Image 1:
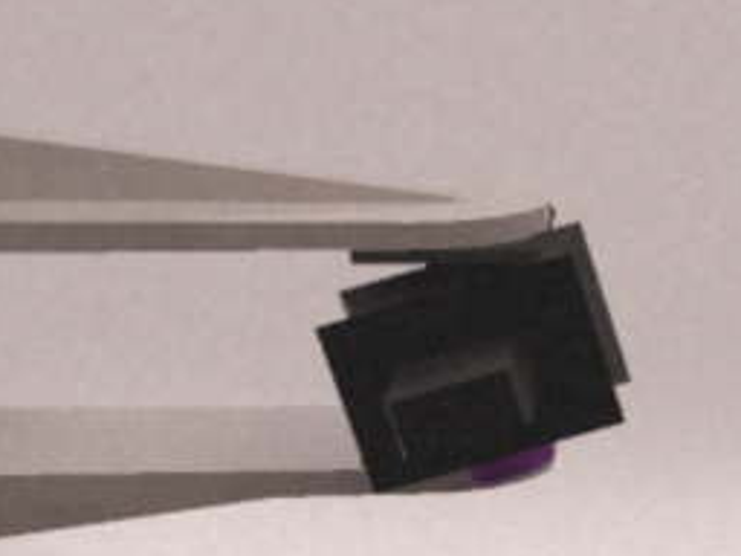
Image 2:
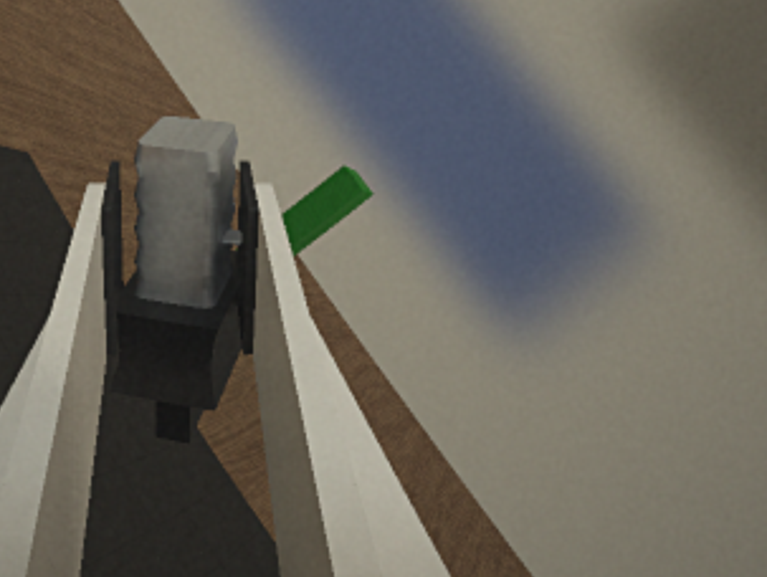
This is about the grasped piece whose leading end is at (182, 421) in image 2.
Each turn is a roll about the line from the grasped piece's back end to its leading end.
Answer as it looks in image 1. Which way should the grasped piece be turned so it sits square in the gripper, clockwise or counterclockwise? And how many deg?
16° clockwise

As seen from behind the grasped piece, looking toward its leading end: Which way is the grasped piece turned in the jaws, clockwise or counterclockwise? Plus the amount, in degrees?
16° clockwise
